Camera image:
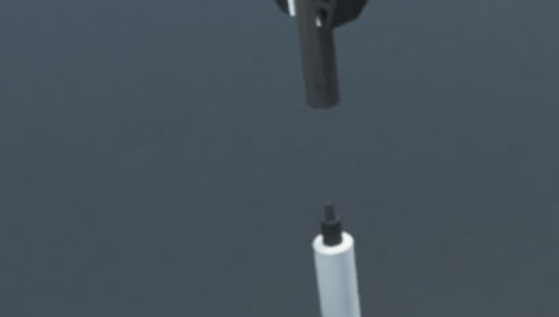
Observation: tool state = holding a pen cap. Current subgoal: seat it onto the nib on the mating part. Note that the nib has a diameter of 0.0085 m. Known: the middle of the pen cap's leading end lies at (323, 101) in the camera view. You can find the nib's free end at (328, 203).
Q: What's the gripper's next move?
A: Shift the pen cap 2 mm left and 1 mm to the far side. Then slide it straight on.
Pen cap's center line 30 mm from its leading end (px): (315, 25)
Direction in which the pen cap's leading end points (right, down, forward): [0.02, 0.87, 0.50]
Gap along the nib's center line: 44 mm
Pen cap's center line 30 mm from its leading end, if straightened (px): (315, 25)
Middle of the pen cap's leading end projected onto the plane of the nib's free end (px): (334, 204)
